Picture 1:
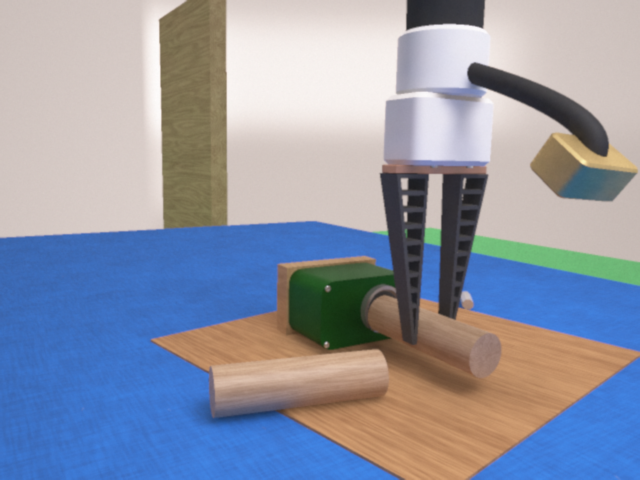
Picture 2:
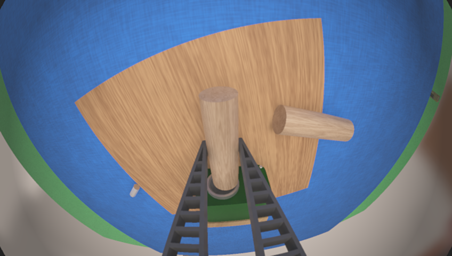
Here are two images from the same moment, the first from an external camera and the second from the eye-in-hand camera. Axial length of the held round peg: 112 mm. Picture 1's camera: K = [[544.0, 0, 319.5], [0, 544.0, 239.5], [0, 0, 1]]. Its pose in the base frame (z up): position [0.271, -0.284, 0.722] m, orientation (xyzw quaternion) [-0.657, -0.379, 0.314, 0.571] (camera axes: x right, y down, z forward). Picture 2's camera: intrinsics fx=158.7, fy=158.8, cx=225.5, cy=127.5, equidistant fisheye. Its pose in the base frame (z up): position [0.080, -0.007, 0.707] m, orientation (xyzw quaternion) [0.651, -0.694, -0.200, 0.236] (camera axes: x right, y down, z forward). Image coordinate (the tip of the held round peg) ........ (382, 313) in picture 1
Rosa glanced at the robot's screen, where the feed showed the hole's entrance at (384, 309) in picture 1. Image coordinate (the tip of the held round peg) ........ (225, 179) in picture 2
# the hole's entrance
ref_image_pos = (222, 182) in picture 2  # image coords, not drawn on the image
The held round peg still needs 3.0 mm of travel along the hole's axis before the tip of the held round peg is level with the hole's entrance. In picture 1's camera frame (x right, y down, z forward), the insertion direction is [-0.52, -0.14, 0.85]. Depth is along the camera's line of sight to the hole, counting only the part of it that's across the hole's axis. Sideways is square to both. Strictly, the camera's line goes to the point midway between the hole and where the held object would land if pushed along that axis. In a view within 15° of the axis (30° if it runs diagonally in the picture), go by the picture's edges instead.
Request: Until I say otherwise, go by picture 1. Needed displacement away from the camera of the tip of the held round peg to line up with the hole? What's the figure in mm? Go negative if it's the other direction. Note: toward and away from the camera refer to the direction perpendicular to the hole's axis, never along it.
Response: 3
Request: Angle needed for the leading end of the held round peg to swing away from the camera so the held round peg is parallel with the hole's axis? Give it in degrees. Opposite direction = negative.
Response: 0.4
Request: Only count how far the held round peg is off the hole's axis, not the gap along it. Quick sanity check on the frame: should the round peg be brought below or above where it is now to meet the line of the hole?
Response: Above
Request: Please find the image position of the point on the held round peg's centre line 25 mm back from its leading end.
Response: (401, 321)
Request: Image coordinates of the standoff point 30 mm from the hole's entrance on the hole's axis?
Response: (407, 318)
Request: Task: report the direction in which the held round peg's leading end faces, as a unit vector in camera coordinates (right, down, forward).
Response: [-0.52, -0.14, 0.84]
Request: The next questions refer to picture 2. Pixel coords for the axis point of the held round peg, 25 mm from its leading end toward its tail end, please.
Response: (224, 166)
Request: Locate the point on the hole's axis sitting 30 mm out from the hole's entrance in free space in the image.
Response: (220, 167)
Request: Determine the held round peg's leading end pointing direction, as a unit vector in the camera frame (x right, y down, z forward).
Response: [0.05, 0.81, 0.59]
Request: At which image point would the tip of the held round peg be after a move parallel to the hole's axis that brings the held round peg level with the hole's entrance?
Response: (225, 181)
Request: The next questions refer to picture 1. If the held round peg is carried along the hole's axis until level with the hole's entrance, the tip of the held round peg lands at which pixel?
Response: (380, 312)
